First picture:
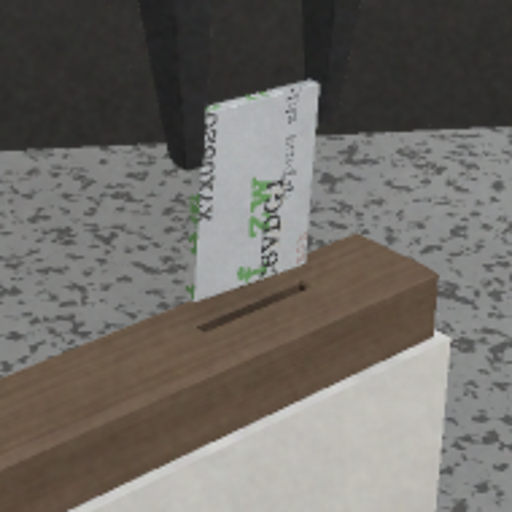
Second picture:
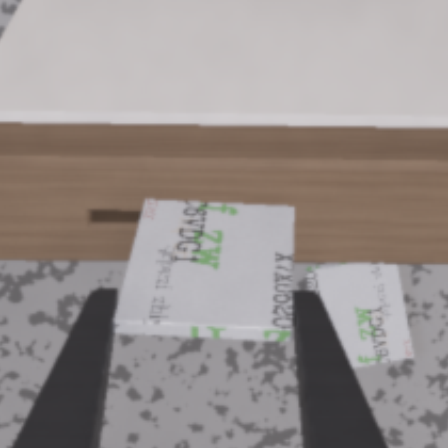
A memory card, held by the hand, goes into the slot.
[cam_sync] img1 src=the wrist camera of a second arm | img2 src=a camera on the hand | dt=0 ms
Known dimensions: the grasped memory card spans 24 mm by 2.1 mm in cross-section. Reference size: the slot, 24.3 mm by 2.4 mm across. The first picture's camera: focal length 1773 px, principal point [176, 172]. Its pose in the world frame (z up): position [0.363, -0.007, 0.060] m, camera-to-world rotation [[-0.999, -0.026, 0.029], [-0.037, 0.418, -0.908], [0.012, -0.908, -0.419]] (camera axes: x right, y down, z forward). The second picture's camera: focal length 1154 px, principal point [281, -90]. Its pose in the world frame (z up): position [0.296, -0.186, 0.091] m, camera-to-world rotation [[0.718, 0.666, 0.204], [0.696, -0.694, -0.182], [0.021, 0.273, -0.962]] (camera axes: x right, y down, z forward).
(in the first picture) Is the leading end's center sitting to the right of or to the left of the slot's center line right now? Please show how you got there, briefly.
Leading end at [246, 281], slot at [253, 305]
Gap along the axis ≈ 12.1 mm
Pushed straight in, it lands at [244, 346]
Its miss has a component of 7.6 px to the left
Scale that way ≈ 5.97 px/mm
Offset = 7.6 / 5.97 = 1.3 mm
So: left
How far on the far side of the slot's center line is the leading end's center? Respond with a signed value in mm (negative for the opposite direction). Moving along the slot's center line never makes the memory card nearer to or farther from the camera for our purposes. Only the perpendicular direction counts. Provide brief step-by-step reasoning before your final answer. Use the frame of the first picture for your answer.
The first picture: leading end at [246, 281], slot at [253, 305]
The second picture: leading end at [219, 208], slot at [160, 218]
Let g be the gap along the axis, d the offset away from the first picture's camera, and s the offset to the right in the first picture
s ≈ -1.3 mm
In the first picture it looks 3.8 mm out along the axis: 0.87 g + 0.48 d = 3.8
In the second picture it looks 9.3 mm across the axis (right is positive): -0.58 d - 0.81 s = 9.3
Solving: g = 12.2 mm, d = -14.2 mm
So: -14.2
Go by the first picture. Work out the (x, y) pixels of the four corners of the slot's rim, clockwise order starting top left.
[195, 324], [299, 281], [309, 286], [204, 330]
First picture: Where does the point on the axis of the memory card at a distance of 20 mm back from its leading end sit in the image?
[254, 167]
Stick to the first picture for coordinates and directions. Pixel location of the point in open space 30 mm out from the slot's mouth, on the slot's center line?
[258, 144]
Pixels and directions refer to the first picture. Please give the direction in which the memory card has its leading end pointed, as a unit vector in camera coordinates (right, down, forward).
[-0.04, 0.92, 0.39]
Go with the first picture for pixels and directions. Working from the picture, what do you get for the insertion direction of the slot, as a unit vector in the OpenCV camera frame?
[-0.01, 0.91, 0.42]
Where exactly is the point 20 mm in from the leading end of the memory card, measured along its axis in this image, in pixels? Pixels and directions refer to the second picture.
[209, 280]
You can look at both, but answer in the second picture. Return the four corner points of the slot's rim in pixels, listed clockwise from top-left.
[89, 211], [230, 213], [230, 225], [90, 224]
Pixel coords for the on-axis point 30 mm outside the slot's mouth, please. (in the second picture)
[143, 325]
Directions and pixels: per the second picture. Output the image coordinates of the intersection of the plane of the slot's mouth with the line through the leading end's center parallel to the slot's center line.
[222, 171]
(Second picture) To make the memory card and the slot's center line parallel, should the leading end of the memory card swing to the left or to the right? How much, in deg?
2 deg left
